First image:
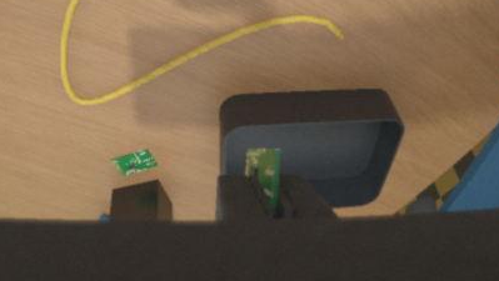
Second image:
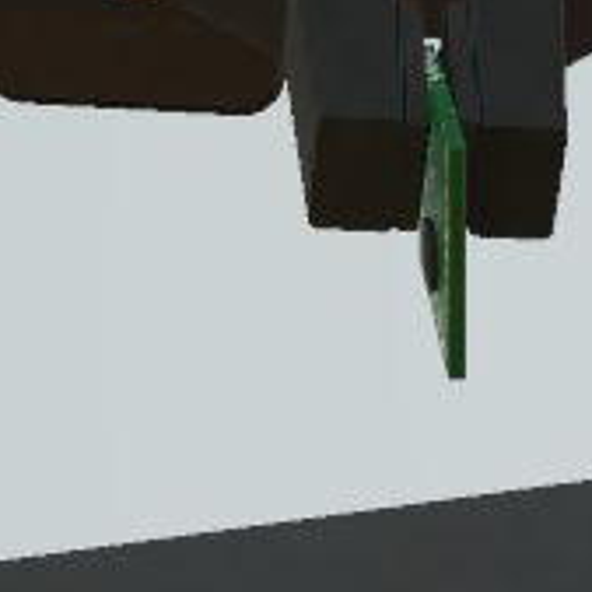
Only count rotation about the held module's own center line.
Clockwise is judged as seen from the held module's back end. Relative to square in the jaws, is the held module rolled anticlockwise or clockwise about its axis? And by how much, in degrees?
clockwise, 4 degrees
